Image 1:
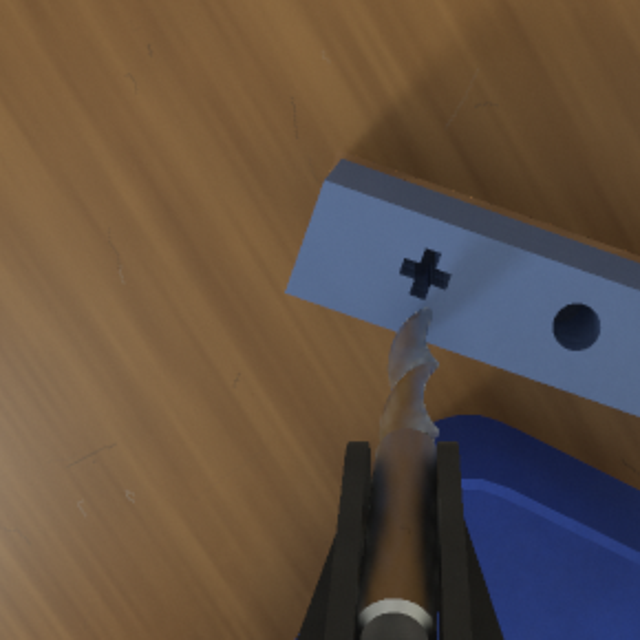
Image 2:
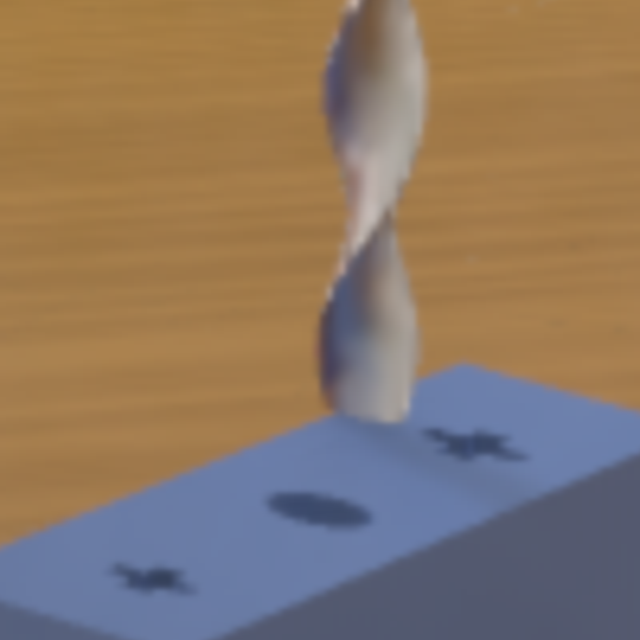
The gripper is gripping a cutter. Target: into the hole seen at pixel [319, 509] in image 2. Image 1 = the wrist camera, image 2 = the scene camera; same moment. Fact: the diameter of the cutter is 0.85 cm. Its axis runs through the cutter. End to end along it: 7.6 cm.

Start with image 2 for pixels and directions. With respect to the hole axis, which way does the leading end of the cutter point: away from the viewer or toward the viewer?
Toward
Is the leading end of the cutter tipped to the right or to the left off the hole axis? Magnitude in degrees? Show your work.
Leading end at (364, 411)
30 mm back along its center line: (376, 49)
If it were straight, that would be at (424, 56)
The difference has a component of 48.8 px to the left
At about 12.43 px/mm, that's 48.8 / 12.43 = 3.9 mm
Its back end leans asin(3.9 / 30) = 7° that way, so its leading end points to the right
Final answer: Right, 7°
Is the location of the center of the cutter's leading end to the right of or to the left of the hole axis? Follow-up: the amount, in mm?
Right, 2.3 mm
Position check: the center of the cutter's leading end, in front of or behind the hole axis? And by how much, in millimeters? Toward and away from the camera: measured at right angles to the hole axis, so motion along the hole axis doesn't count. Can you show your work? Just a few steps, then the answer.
Image 2: leading end at (364, 411), hole at (319, 509)
Image 1: leading end at (416, 326), hole at (576, 327)
Let g be the gap along the axis, d the offset away from image 2's camera, and s the offset to the right in image 2
s ≈ 2.3 mm
In image 2 it looks 8.5 mm out along the axis: 0.96 g + 0.27 d = 8.5
In image 1 it looks -24.6 mm across the axis (right is positive): -0.89 d + 0.45 s = -24.6
Solving: g = 0.8 mm, d = 28.8 mm
Final answer: Behind, 28.8 mm
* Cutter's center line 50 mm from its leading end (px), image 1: (405, 487)
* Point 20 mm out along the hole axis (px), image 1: (597, 362)
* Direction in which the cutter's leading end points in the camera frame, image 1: [0.03, -0.18, 0.98]
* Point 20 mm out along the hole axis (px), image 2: (359, 265)
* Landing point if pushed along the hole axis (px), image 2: (363, 419)
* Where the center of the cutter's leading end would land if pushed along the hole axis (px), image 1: (416, 325)
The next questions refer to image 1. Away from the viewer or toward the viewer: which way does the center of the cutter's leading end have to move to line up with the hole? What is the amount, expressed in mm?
Away, 8.5 mm
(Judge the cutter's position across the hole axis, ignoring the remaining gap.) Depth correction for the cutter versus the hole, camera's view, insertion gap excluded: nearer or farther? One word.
farther
